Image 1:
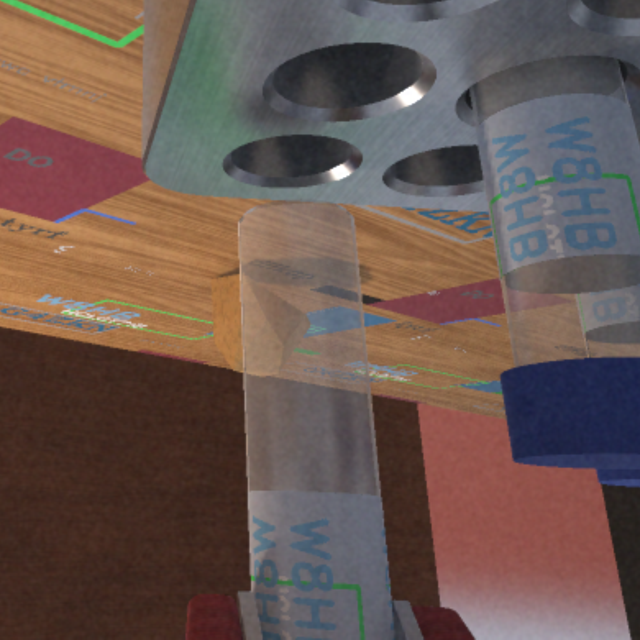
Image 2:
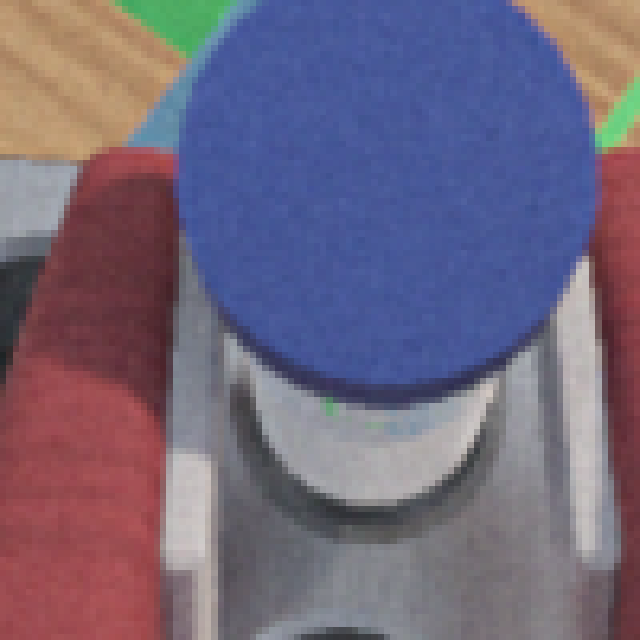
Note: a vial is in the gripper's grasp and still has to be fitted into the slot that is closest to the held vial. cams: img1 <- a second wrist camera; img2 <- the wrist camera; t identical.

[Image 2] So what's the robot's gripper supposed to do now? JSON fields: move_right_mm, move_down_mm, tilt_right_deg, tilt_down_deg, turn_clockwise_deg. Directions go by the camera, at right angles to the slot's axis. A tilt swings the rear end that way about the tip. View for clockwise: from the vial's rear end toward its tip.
{"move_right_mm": 0.0, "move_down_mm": 0.0, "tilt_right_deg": 0, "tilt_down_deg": 0, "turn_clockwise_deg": 0}
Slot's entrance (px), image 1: [291, 163]
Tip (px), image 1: [294, 216]
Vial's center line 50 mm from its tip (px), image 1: [319, 597]
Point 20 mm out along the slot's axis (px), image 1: [299, 292]
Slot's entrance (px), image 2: [369, 400]
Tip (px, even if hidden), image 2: [370, 384]
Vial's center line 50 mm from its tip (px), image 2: [379, 265]
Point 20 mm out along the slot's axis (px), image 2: [372, 363]
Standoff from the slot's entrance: 8.6 mm
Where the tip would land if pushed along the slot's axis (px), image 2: [369, 400]
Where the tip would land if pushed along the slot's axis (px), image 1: [291, 163]
